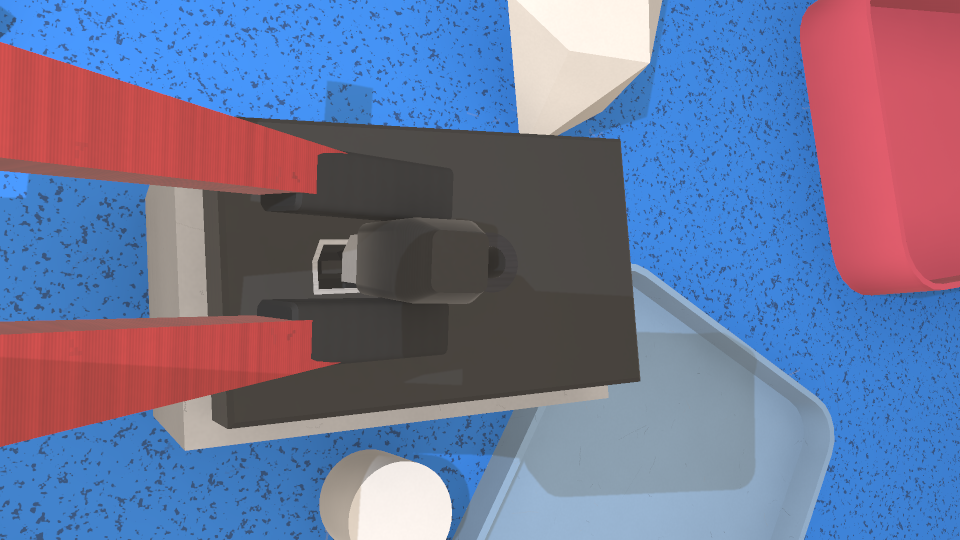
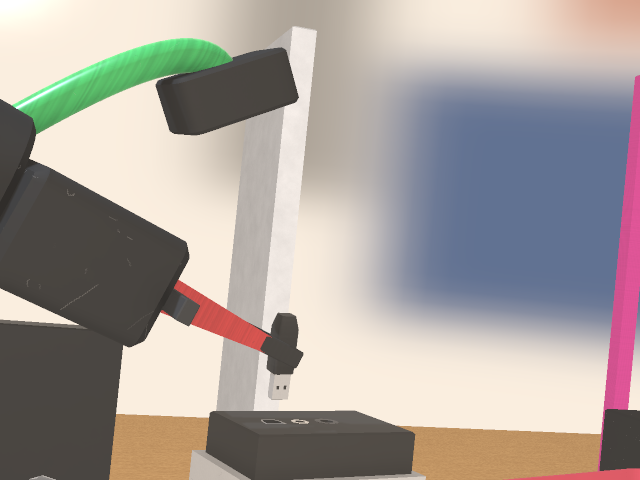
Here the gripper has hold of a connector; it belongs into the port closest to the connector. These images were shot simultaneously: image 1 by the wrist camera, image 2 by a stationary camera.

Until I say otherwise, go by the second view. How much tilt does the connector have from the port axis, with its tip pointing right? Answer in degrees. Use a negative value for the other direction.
-1
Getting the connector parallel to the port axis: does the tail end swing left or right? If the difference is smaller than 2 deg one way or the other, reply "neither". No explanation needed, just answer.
neither
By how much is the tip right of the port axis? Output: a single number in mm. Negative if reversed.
0.8
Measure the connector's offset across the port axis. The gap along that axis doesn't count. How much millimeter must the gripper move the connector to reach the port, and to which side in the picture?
0.8 mm to the left
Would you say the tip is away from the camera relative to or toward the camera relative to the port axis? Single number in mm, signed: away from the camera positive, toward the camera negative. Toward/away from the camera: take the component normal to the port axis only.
0.5
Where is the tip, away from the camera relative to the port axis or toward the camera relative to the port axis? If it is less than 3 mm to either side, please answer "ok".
ok
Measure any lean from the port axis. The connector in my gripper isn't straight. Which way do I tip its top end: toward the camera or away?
Away from the camera.
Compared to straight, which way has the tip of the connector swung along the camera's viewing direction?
Away from the camera
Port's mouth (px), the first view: x=341, y=266
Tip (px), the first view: x=366, y=258
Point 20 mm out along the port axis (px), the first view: x=379, y=252
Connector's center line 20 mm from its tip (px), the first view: x=407, y=260
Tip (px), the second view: x=276, y=397
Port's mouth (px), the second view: x=272, y=421
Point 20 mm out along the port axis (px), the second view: x=276, y=377
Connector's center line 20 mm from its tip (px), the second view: x=281, y=354
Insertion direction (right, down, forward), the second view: [-0.10, 0.99, -0.02]
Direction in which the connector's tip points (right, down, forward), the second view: [-0.12, 0.99, 0.10]
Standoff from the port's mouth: 11.1 mm
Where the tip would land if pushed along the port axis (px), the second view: x=274, y=421
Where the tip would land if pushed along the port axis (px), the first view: x=346, y=265
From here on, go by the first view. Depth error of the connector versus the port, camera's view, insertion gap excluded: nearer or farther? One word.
farther
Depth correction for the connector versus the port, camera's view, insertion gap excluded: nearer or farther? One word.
nearer
